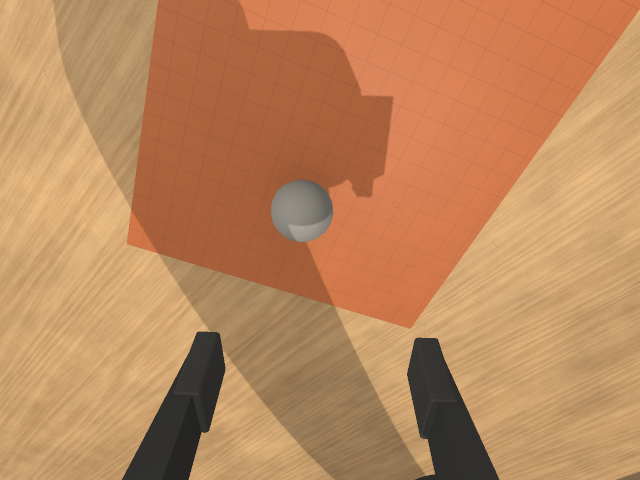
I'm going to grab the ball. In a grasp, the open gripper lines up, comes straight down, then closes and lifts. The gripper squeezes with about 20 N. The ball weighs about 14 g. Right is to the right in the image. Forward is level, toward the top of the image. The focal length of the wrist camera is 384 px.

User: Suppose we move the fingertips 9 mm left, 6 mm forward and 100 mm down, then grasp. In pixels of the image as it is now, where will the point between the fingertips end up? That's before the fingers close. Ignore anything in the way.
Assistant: (305, 209)

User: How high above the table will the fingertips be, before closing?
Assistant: 14 mm

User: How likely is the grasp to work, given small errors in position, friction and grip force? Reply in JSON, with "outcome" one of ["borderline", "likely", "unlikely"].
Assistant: {"outcome": "likely"}
